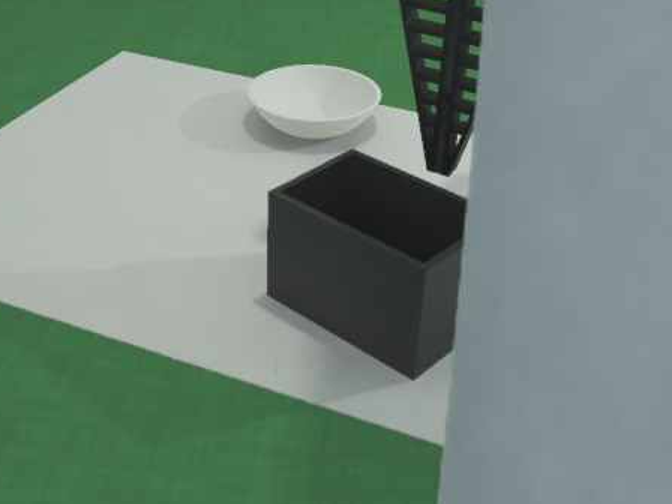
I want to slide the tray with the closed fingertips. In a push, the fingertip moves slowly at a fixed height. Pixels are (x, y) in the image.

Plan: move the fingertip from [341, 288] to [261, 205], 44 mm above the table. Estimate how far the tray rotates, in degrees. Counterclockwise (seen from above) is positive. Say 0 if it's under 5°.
-11
